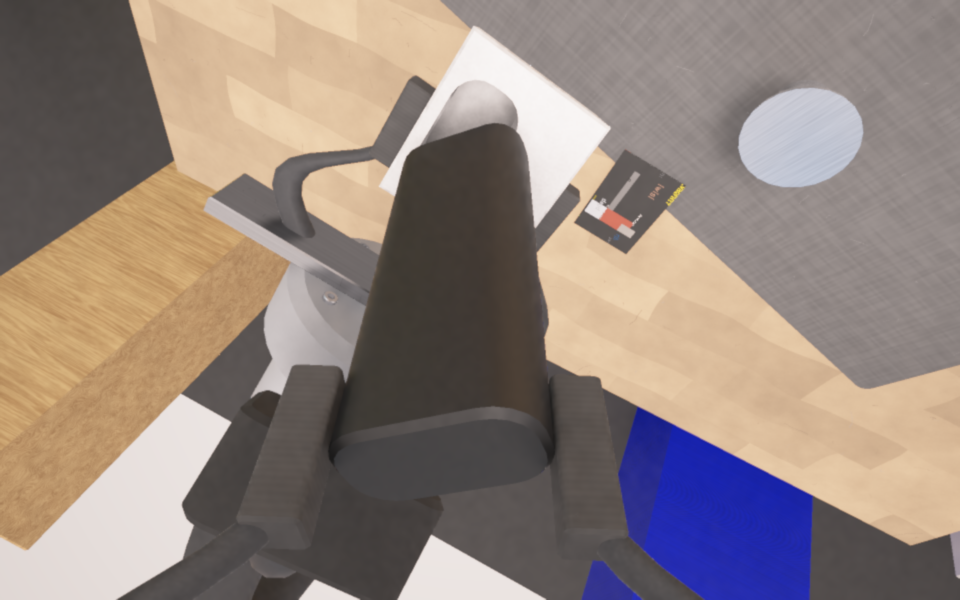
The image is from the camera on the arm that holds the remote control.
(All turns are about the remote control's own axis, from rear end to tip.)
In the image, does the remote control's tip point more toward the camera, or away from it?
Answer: Away
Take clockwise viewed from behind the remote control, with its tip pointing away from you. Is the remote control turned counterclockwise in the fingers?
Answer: Yes
